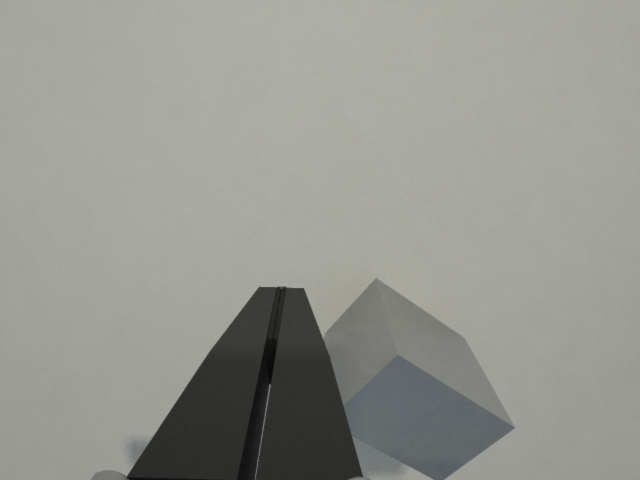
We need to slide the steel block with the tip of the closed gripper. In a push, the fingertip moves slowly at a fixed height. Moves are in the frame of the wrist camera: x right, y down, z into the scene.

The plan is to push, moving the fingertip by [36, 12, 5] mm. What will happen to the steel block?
It slides, and turns clockwise by about 20° (seen from above).
